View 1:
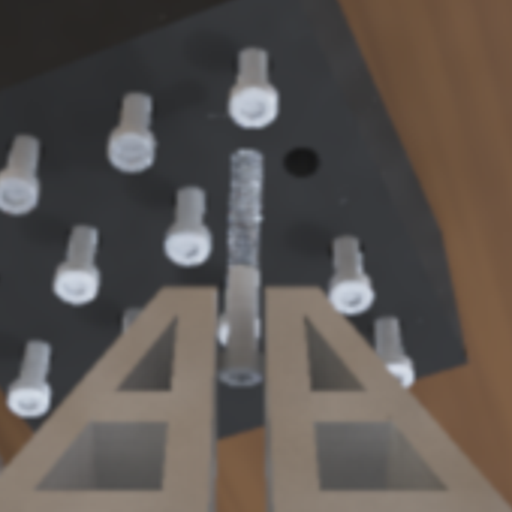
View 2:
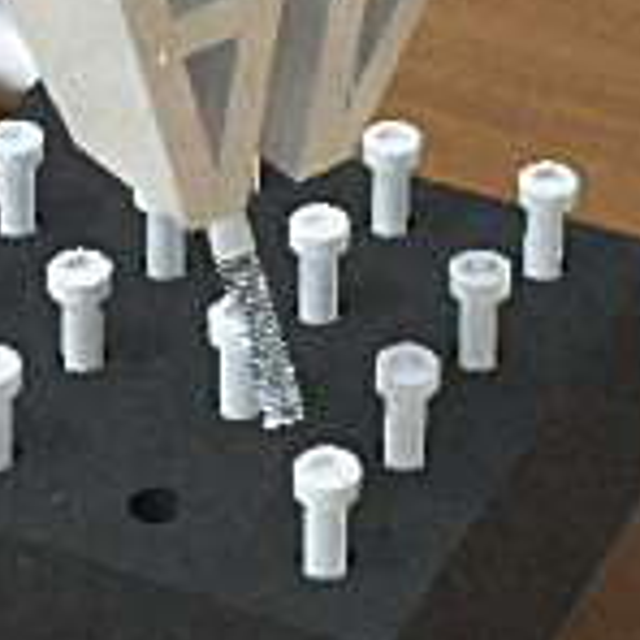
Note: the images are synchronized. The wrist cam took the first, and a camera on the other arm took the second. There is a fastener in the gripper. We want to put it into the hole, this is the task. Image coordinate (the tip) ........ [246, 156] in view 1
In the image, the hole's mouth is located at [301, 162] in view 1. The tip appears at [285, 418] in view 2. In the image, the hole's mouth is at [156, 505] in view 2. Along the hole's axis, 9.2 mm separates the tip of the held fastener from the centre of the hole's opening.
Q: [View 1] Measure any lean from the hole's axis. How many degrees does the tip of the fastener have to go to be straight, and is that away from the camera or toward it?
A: 28°, away from the camera
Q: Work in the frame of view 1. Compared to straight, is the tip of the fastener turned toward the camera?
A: Yes
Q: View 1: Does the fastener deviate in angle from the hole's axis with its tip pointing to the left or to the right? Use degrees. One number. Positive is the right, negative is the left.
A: 2
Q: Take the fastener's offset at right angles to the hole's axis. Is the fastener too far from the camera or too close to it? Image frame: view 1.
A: Too close to the camera, by 7.5 mm.
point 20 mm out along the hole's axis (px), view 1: [309, 280]
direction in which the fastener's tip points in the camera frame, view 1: [0.03, -0.89, 0.46]
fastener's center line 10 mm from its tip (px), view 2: [245, 286]
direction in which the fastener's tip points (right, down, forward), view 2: [0.27, 0.95, 0.17]
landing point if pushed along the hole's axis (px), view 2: [284, 519]
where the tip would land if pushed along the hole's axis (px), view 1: [246, 107]
